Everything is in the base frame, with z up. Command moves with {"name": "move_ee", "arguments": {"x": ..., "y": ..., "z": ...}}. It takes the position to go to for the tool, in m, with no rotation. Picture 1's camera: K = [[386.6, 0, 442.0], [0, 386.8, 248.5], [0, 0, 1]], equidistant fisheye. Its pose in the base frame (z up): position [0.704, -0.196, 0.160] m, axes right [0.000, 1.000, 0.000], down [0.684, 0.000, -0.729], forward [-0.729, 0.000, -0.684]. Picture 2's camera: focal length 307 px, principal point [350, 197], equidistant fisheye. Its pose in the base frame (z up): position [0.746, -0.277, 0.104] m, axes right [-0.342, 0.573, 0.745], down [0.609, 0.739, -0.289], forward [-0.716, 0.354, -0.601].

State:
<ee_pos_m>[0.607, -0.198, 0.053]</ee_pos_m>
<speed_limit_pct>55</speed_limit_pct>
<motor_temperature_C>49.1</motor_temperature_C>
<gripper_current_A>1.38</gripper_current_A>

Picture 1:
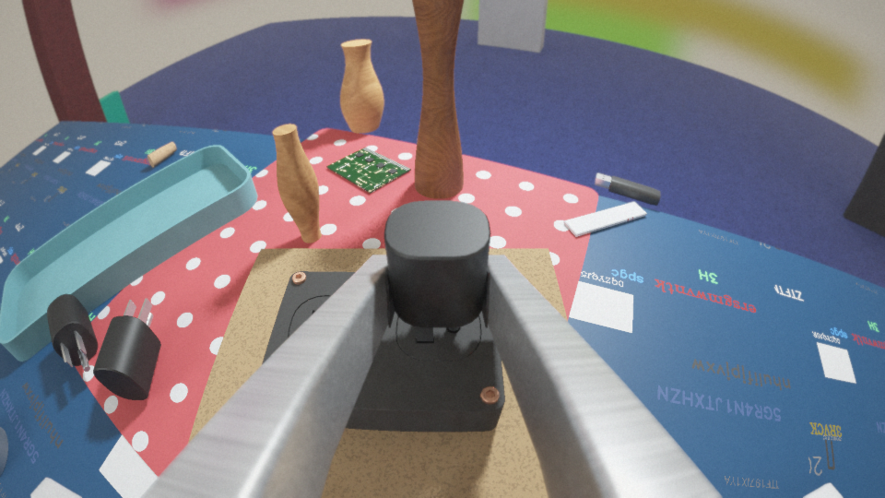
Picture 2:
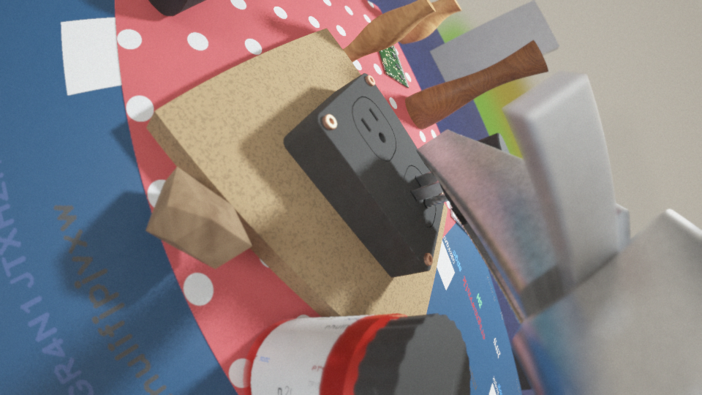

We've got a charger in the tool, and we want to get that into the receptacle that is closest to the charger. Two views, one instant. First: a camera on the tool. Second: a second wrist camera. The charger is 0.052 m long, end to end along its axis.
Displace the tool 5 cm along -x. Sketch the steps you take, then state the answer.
Now at [0.607, -0.198, 0.053]
Move by [-0.050, 0.000, 0.000]
x: 0.607 - 0.050 = 0.557
y: -0.198 + 0.000 = -0.198
z: 0.053 + 0.000 = 0.053
=> {"name": "move_ee", "arguments": {"x": 0.557, "y": -0.198, "z": 0.053}}
